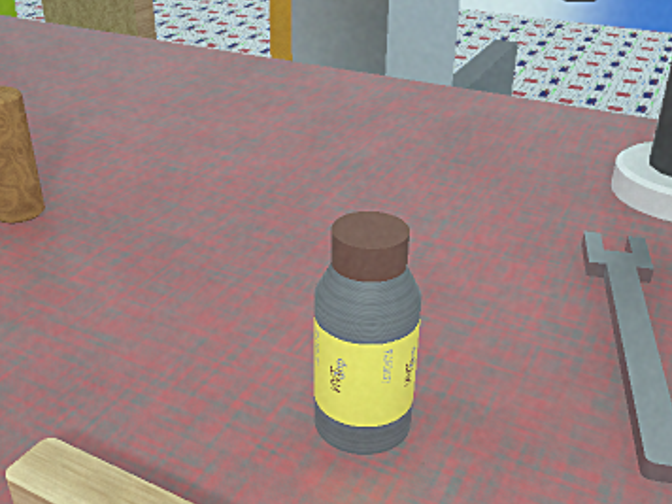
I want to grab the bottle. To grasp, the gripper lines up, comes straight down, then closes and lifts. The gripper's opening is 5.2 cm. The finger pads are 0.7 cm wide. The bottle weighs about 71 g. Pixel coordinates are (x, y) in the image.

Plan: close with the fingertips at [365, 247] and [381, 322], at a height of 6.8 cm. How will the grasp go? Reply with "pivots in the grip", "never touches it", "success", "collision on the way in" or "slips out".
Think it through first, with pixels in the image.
Way in: clear.
The fingers overlap it by 2.3 cm from their tips.
Width at the pads: 3.5 cm
Once gripped, the pads press on it about 30° from head-on.
Weight: about 71 g
Center of mass: [365, 341], 0.2 cm horizontally from the middle of where it's gripped
The pads can hold that.
Answer: success
